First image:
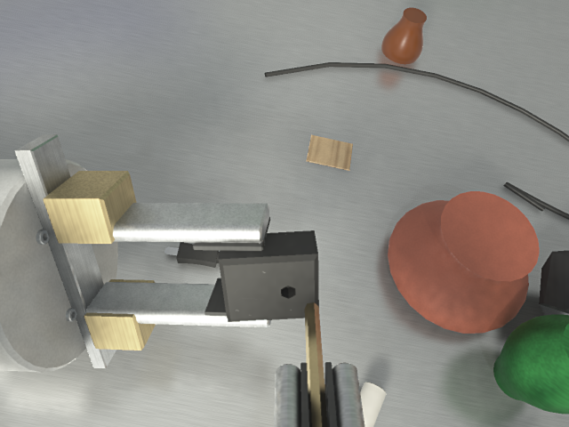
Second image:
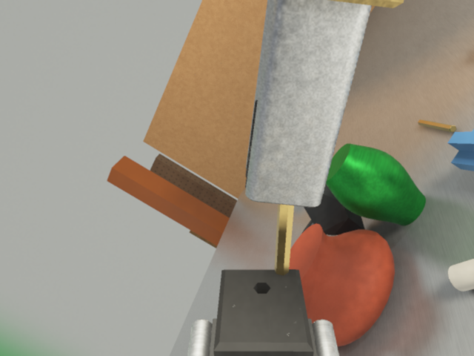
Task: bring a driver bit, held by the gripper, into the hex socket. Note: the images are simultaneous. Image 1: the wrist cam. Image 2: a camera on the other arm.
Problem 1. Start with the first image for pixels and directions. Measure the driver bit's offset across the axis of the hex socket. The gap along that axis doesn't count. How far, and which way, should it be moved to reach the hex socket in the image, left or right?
7.3 mm left
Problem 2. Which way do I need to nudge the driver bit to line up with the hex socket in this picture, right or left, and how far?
Left, 7.3 mm
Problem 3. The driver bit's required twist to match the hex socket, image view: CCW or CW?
CCW
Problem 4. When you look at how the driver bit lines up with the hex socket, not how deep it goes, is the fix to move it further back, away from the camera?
No
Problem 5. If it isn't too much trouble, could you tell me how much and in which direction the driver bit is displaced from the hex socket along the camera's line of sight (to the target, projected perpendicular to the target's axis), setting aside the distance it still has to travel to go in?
6.9 mm away from the camera
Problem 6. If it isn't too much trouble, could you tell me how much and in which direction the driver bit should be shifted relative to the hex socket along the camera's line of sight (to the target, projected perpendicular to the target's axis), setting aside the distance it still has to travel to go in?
6.9 mm toward the camera
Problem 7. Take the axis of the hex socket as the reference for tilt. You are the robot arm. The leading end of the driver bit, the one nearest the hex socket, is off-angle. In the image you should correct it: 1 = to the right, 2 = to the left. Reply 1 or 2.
2
